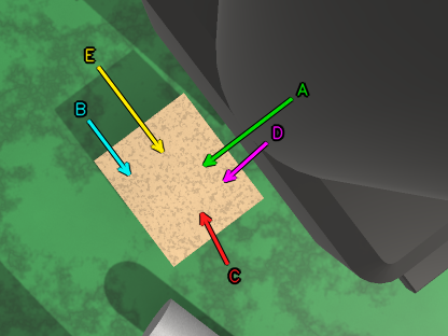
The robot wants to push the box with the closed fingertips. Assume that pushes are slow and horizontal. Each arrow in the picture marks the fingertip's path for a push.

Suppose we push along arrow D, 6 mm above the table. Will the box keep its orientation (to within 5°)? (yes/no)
no
